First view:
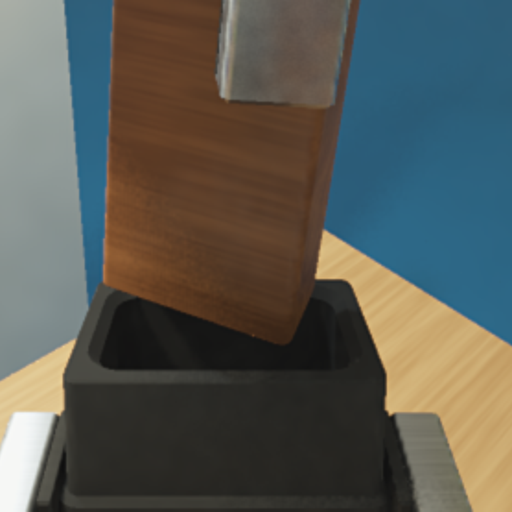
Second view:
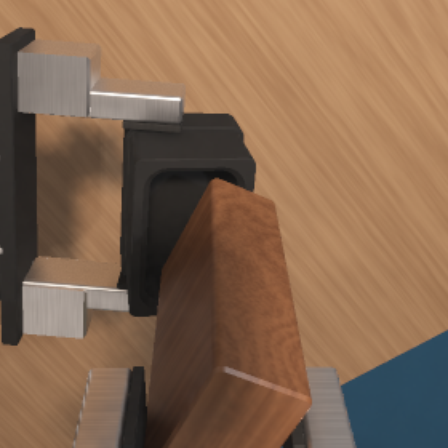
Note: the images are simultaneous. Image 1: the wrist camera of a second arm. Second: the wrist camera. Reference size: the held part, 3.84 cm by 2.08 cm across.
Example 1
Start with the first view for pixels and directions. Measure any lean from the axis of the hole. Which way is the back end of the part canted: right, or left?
It's canted right.

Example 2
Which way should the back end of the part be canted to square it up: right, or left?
It should be canted left.

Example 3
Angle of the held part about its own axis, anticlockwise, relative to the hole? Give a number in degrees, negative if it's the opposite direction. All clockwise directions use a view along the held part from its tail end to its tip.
-21

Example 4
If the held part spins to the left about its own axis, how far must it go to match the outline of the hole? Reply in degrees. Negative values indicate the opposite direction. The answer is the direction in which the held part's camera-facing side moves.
-21

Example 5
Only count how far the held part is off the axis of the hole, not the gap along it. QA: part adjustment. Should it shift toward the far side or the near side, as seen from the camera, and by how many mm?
Near side, 7 mm

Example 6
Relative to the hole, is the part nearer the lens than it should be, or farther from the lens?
Farther

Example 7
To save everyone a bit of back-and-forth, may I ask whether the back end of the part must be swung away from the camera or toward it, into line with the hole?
Away

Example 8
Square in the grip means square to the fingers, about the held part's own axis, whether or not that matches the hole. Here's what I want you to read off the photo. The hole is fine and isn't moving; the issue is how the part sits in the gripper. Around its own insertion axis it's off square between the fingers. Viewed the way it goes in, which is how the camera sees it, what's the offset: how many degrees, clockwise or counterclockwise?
26 degrees clockwise

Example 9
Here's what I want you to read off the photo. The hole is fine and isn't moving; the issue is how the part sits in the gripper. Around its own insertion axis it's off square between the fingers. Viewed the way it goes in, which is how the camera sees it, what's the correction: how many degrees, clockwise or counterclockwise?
26 degrees counterclockwise
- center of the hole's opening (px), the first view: (224, 322)
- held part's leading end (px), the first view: (209, 285)
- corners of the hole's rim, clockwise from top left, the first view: (118, 288), (330, 288), (355, 363), (94, 363)
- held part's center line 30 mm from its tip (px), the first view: (223, 148)
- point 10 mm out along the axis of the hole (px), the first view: (224, 272)
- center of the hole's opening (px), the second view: (191, 240)
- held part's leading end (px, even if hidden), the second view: (216, 238)
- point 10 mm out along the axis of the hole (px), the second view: (196, 259)
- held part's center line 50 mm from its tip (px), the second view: (220, 379)
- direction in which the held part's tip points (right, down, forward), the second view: [0.01, -0.36, 0.93]
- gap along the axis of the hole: 4 mm
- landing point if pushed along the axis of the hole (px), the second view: (214, 230)
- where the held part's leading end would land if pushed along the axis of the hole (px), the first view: (210, 304)

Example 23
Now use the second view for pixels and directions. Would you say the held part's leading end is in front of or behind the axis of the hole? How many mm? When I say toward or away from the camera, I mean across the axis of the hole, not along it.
in front, 1 mm
